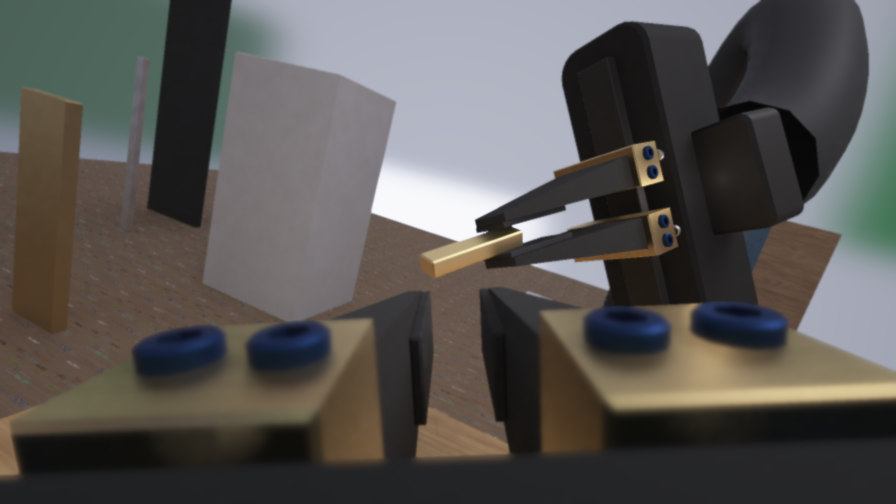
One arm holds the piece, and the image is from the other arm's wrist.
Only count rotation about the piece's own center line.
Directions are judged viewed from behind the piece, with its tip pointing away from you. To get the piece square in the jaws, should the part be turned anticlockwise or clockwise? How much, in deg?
Clockwise, 23.2°
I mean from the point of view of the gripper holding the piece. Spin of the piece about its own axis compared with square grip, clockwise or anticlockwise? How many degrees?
Anticlockwise, 23.2°
